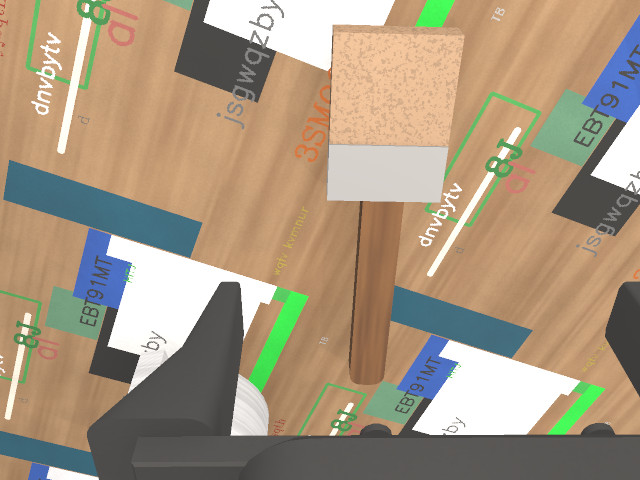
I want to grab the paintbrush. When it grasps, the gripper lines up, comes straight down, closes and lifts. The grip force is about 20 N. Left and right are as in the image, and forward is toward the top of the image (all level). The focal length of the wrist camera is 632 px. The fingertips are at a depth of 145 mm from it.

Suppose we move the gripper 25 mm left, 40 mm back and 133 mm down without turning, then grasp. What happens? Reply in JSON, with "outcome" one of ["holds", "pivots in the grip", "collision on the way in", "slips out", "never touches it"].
{"outcome": "collision on the way in"}

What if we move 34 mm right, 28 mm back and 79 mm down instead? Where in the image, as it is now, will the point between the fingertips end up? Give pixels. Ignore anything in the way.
(480, 229)

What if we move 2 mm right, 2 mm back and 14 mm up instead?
(448, 357)

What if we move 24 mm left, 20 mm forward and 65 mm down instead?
(319, 120)

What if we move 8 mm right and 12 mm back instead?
(458, 347)

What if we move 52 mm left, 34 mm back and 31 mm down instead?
(227, 335)

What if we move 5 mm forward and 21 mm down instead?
(416, 242)

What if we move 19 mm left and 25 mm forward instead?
(349, 216)
